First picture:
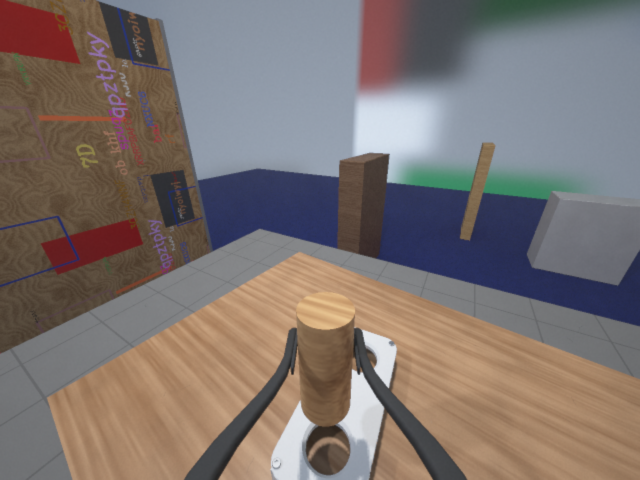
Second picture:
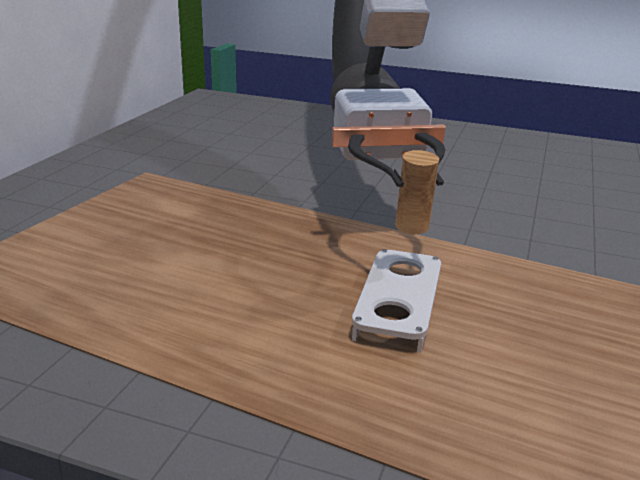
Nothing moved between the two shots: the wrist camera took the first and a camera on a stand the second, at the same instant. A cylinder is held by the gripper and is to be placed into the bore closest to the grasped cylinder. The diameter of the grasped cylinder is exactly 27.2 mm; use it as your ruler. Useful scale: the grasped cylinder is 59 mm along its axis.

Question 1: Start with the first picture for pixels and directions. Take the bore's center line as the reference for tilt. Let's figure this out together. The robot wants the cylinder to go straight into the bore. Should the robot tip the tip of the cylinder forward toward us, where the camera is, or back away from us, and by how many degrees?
Back away from us, 5 degrees.

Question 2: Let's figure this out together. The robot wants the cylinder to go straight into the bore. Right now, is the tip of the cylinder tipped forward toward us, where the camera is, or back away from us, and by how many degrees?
Forward toward us, 5 degrees.

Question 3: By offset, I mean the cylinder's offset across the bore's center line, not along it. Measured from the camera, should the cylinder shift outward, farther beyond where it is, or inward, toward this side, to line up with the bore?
Inward

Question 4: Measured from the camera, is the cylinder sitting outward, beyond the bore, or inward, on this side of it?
Outward

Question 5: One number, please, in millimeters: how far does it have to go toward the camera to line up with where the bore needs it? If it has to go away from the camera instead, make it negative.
+2.3 mm

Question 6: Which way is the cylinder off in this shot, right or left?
It's off to the left.
